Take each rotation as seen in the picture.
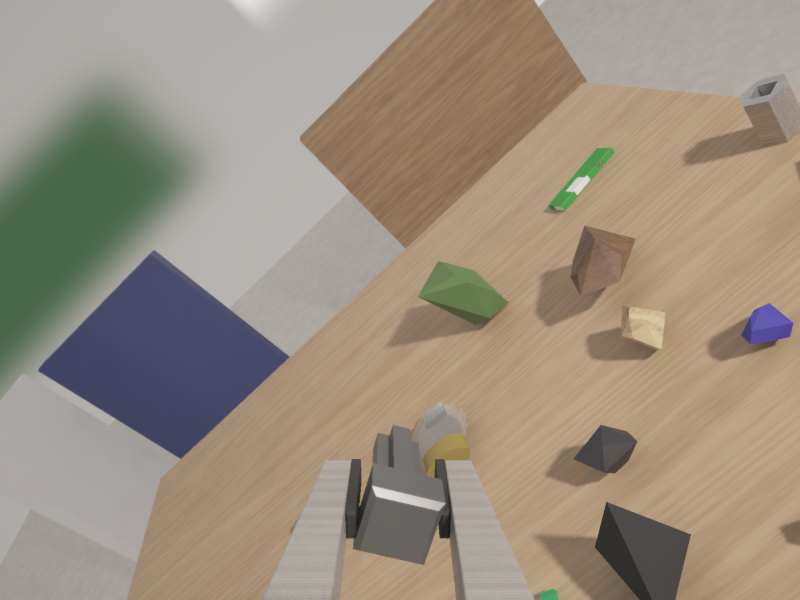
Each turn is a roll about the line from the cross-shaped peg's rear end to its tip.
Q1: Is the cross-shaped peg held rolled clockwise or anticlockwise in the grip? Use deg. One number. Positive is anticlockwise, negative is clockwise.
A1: -15.8
